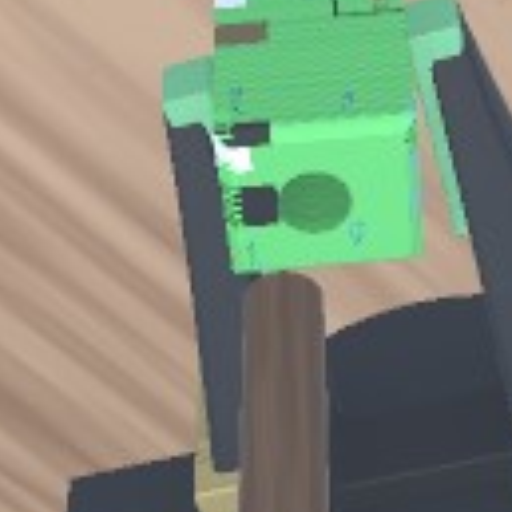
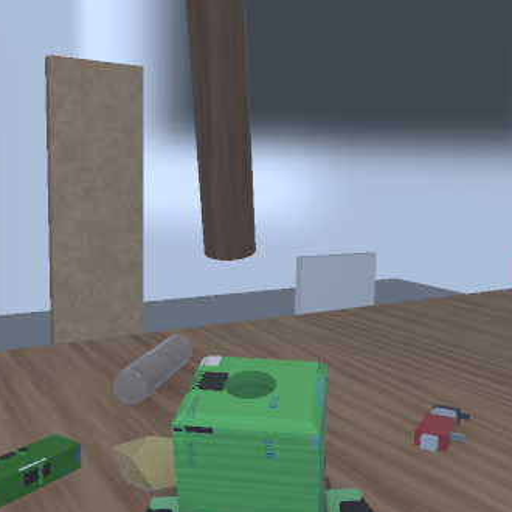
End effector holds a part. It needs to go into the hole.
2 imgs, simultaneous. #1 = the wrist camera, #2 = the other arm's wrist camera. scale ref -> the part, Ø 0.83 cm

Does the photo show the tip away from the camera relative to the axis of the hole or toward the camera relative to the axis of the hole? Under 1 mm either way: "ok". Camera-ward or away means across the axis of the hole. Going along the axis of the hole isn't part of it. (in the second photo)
Away

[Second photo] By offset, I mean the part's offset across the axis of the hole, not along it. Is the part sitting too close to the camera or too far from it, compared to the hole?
Too far

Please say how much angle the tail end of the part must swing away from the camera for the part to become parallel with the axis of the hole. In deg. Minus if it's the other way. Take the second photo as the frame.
0

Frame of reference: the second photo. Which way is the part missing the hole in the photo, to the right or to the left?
It's missing it to the left.

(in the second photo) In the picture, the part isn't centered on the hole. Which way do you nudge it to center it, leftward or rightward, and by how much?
Rightward, 2.5 mm

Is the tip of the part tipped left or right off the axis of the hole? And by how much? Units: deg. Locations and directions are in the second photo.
Right, 1 degree
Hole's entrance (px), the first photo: (314, 203)
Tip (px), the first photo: (284, 301)
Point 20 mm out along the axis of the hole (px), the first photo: (320, 319)
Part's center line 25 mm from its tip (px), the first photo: (284, 479)
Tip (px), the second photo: (230, 251)
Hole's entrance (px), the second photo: (250, 384)
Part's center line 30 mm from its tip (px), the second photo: (218, 54)
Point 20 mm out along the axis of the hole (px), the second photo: (246, 272)
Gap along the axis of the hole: 21.8 mm
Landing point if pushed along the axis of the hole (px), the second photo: (234, 369)
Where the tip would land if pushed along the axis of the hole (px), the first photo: (280, 174)
